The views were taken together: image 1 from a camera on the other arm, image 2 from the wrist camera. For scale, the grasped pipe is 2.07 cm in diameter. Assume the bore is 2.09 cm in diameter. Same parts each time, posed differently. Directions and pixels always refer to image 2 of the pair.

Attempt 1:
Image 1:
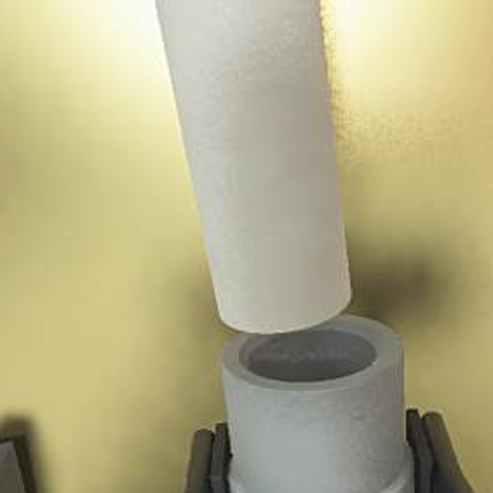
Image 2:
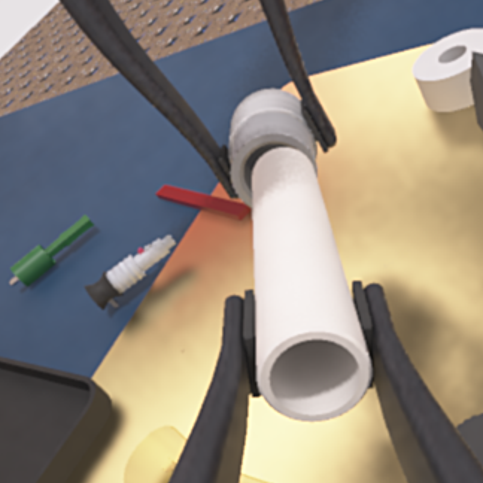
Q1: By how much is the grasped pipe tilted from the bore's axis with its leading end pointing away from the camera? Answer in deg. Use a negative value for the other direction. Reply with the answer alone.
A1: 5
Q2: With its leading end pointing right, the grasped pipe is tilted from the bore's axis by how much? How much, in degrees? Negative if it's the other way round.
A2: -1
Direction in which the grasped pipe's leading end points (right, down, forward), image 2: [-0.04, -0.46, 0.89]

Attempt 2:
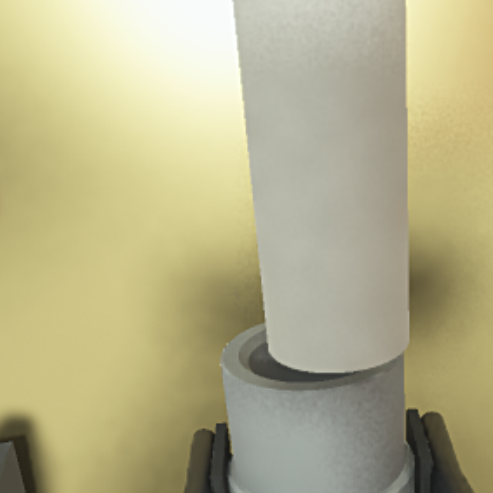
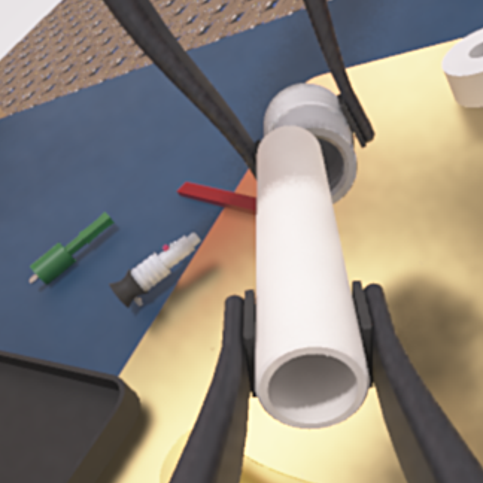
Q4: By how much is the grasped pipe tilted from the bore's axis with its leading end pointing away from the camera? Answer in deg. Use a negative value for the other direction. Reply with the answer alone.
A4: 0
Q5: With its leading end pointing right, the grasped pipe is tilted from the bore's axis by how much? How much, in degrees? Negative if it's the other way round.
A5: 0
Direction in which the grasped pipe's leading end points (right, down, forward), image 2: [-0.02, -0.53, 0.85]
